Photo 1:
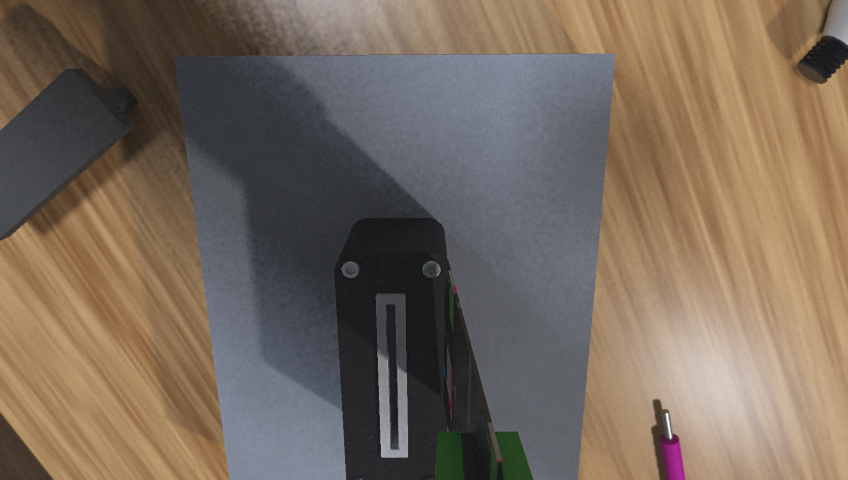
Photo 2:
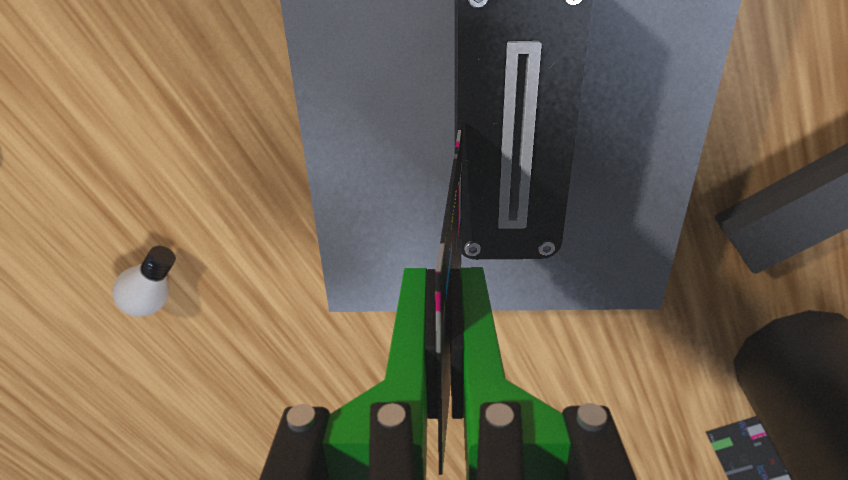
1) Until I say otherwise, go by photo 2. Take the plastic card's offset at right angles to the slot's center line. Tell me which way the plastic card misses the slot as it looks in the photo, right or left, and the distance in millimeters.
Left, 20.7 millimeters
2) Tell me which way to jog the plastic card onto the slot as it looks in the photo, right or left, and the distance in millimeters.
Right, 20.7 millimeters
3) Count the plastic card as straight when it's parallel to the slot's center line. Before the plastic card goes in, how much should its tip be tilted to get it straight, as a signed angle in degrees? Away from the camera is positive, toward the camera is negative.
-5°
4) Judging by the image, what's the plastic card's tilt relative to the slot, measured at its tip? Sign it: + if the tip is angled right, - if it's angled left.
4°
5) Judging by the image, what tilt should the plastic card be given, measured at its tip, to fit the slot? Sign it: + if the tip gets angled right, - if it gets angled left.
-4°
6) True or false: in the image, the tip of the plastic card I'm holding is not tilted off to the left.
True
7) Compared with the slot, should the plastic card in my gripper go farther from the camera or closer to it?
It should go closer to the camera.
